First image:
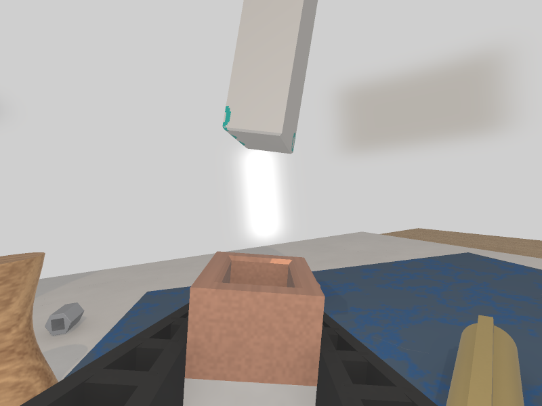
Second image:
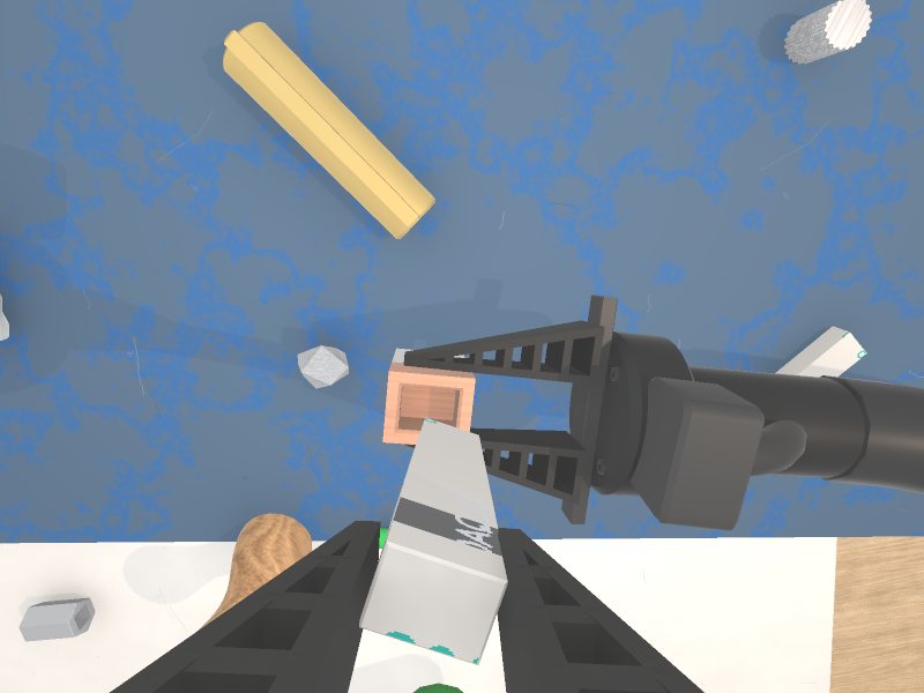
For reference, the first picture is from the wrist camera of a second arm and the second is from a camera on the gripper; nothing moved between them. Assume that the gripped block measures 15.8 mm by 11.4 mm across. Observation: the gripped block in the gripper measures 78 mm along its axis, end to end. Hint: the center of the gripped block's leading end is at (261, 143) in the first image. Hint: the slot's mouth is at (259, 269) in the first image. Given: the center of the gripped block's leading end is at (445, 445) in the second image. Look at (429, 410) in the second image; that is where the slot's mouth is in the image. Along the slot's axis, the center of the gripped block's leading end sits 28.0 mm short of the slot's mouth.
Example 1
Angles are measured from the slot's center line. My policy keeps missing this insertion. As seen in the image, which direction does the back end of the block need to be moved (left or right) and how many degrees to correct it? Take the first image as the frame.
Left, 5 degrees
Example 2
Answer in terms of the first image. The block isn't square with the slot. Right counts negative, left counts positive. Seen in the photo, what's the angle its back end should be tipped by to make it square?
5°
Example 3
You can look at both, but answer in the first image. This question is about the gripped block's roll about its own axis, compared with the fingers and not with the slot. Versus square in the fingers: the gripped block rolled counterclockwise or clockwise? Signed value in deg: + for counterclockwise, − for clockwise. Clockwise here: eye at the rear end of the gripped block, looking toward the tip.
-15
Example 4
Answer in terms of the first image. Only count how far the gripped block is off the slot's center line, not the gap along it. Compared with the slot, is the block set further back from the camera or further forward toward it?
Further forward
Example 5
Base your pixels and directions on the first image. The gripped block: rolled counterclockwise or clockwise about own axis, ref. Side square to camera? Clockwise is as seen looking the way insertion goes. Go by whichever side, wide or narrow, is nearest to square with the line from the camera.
clockwise
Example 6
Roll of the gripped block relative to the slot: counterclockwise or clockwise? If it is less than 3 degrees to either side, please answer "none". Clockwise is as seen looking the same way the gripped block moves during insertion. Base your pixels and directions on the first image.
clockwise
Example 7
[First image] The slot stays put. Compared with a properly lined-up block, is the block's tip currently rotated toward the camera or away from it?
The tip is rotated 4° toward the camera.
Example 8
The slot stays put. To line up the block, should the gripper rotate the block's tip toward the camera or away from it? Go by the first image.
Rotate the tip 4° away from the camera.
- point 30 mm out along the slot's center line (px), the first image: (269, 137)
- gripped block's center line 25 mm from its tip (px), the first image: (280, 26)
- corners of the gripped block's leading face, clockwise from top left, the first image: (222, 129), (281, 135), (292, 154), (246, 148)
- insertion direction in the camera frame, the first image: [-0.08, 1.00, 0.06]
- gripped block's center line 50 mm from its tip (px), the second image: (440, 515)
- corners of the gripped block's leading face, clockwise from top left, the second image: (425, 416), (479, 434), (465, 473), (412, 455)
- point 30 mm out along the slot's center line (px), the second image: (430, 440)
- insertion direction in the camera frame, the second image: [-0.08, -0.15, 0.99]
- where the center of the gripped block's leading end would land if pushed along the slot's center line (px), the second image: (441, 416)
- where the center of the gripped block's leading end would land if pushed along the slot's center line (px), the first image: (251, 274)
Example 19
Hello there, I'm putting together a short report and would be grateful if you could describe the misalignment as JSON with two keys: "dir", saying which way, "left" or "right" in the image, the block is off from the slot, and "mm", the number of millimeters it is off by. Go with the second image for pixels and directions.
{"dir": "right", "mm": 4.0}
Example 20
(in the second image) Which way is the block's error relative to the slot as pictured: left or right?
Right
